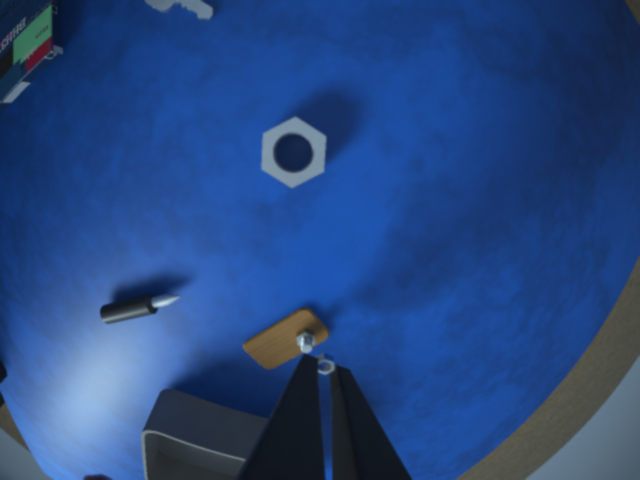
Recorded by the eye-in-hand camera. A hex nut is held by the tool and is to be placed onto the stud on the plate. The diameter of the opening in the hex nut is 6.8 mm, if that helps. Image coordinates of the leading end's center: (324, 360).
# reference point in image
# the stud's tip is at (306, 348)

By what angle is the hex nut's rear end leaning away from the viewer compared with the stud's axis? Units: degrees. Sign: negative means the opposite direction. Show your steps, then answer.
If it were straight, the hex nut would be seen about 42° from end-on
It's seen about 41° from end-on
Its rear end leans 42 - 41 = 1° toward the viewer, so its leading end points away from the viewer
Final answer: -1

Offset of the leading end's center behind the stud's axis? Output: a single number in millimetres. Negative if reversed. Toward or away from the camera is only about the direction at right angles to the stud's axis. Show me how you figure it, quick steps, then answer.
Leading end at (324, 360), stud at (306, 348)
Gap along the axis ≈ 4.5 mm
Pushed straight on, it lands at (323, 354)
Its miss has a component of 7.6 px away from the viewer
Scale that way ≈ 1.42 px/mm
Offset = 7.6 / 1.42 = 5.4 mm
Final answer: +5.4
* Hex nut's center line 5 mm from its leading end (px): (324, 366)
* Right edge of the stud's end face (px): (312, 348)
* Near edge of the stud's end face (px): (306, 344)
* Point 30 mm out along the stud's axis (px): (309, 391)
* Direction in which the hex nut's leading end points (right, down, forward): [-0.01, -0.30, 0.95]
